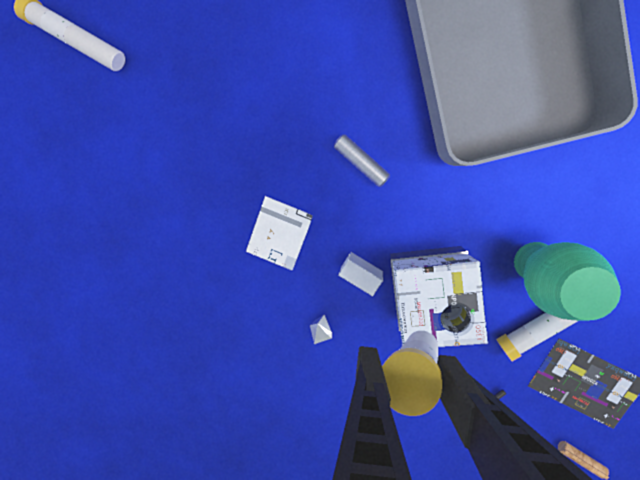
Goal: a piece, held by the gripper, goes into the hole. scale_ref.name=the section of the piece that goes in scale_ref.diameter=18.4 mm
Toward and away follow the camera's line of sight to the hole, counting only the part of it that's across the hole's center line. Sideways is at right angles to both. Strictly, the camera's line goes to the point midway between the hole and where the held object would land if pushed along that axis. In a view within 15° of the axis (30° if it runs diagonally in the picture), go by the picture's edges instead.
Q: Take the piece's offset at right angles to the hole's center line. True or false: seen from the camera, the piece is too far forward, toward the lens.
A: True
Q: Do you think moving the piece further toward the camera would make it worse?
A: Yes
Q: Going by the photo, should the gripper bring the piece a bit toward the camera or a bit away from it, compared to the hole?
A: A bit away from the camera, 13.8 mm.
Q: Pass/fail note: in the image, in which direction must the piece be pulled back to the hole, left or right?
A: Right
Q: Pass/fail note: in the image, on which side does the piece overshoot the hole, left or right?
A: Left
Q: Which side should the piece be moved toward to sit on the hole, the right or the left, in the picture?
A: right
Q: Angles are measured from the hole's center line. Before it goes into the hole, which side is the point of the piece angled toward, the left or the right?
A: It's angled toward the right.
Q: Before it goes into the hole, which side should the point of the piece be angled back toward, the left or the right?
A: It should be angled back toward the left.
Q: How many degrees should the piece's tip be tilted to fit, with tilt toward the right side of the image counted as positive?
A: -2°
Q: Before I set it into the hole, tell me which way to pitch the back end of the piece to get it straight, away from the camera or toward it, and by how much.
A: Away from the camera by 14°
